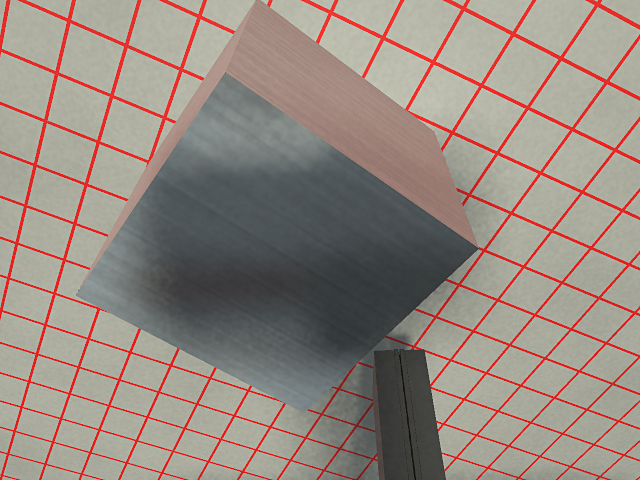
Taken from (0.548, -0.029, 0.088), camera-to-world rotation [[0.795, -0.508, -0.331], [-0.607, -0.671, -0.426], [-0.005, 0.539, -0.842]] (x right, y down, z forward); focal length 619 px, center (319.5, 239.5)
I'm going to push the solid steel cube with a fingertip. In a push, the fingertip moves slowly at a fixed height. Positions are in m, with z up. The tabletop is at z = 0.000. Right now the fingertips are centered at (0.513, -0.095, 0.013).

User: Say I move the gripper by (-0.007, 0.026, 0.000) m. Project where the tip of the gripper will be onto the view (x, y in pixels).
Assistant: (262, 292)

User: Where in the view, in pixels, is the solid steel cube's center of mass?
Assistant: (280, 201)

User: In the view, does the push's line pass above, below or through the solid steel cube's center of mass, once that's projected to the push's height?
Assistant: Below it

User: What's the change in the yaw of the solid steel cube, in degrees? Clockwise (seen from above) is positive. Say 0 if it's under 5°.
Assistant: 26

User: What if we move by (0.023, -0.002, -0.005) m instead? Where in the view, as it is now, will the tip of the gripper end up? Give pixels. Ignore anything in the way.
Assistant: (519, 294)

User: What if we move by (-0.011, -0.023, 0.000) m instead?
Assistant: (415, 469)
